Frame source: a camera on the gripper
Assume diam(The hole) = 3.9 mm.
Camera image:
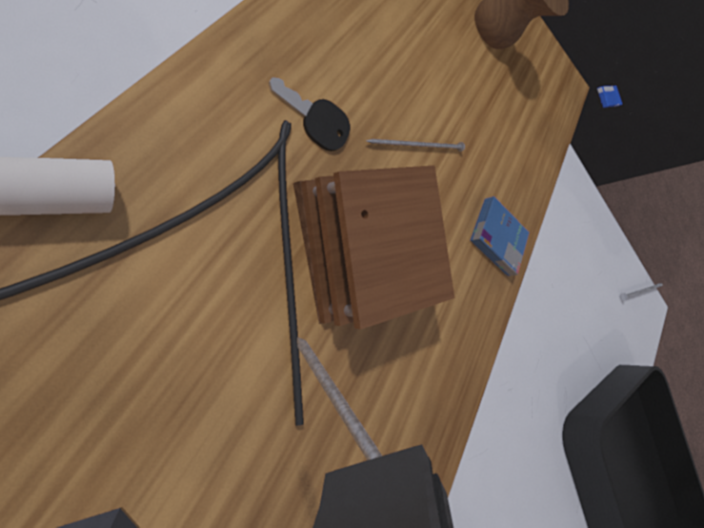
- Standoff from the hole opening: 39.7 mm

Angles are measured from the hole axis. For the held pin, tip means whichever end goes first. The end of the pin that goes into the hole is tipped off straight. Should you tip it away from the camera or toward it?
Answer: toward

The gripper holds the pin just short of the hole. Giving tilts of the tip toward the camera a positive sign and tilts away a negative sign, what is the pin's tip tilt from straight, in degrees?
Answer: -12.5°

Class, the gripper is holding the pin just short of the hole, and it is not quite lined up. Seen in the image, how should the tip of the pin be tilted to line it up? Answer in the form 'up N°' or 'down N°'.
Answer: down 18.1°
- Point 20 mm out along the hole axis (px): (395, 209)
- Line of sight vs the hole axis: 38.1°
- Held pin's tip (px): (298, 337)
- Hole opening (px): (364, 214)

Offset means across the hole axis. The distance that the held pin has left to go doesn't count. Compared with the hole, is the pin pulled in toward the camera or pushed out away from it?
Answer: Pulled in

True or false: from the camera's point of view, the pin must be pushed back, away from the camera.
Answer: True
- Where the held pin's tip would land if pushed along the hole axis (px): (239, 325)
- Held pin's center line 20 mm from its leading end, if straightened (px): (339, 346)
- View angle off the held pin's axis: 31.5°
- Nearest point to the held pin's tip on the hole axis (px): (432, 204)
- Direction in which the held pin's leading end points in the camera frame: [-0.42, -0.16, 0.89]
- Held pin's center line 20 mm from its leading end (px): (321, 375)
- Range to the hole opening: 20.4 cm
